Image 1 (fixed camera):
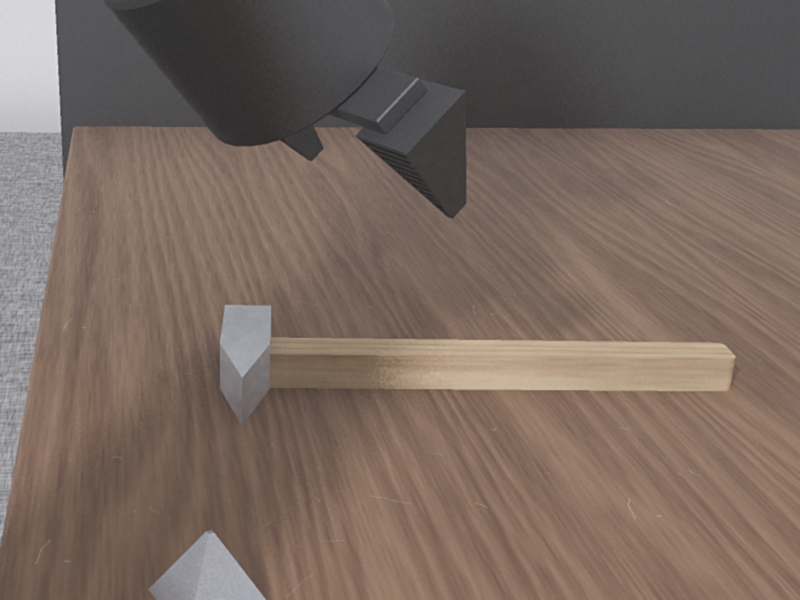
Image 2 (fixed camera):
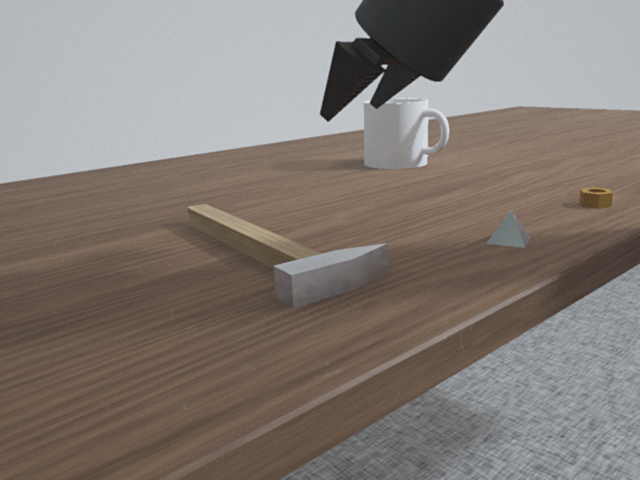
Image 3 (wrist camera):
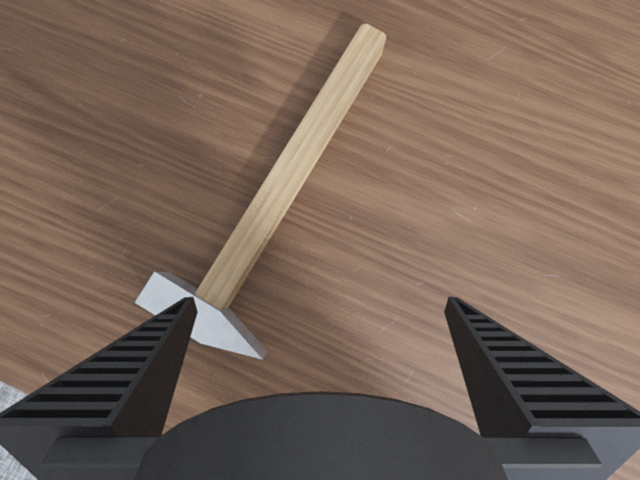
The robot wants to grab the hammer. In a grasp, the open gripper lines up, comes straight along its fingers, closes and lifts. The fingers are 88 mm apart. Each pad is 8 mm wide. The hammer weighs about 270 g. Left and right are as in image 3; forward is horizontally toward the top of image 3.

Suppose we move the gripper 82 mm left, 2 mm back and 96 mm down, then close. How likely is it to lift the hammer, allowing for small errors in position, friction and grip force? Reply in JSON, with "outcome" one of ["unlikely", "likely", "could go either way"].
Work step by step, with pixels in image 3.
Open fingertips: [121, 295] and [260, 295]
Their height above the table: 10 mm
Way in: clear.
The fingers overlap it by 17 mm from their tips.
Width at the pads: 60 mm
Once gripped, the pads press on it about 15° from head-on.
Weight: about 270 g
Center of mass: [212, 291]
The pads can hold that.
Answer: {"outcome": "likely"}

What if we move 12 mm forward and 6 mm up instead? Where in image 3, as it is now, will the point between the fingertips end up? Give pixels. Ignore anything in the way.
[320, 268]

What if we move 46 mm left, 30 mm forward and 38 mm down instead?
[224, 233]

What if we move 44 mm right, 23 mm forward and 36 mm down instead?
[416, 247]

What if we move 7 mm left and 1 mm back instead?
[300, 307]

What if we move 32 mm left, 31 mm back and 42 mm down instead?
[252, 364]

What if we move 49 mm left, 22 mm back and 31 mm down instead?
[208, 349]

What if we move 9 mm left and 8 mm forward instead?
[295, 281]
